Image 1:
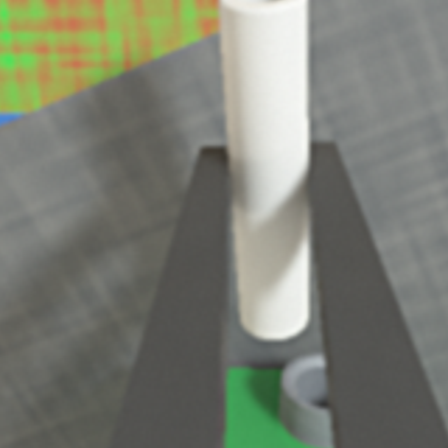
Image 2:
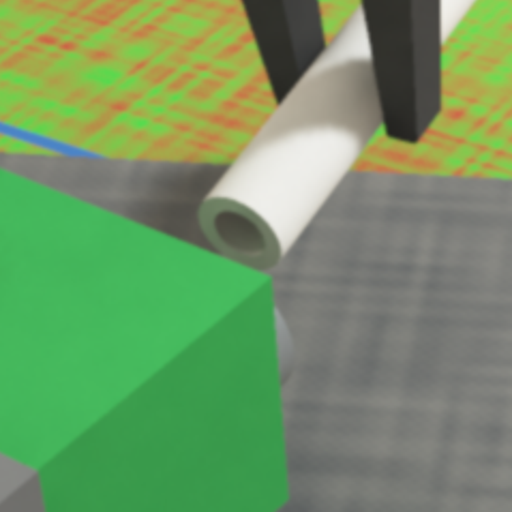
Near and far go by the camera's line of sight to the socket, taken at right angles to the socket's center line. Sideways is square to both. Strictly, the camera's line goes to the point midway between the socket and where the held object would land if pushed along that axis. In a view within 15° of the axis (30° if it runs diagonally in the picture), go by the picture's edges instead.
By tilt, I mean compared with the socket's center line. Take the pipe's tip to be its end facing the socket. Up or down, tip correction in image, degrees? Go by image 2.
Up 11.3°
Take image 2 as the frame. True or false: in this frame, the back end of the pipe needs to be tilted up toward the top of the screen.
False
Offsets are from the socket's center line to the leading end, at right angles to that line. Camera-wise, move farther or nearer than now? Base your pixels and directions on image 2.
Nearer
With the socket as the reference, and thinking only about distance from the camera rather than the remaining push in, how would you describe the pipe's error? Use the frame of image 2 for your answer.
Further from the camera than the target
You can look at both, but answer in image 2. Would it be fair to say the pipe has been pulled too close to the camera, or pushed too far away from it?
pushed
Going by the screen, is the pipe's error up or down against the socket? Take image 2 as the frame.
The error is up on the screen.
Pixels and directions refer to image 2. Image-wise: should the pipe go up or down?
Down
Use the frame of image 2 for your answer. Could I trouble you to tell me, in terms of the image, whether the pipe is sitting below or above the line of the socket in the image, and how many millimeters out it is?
Above, 10.4 mm
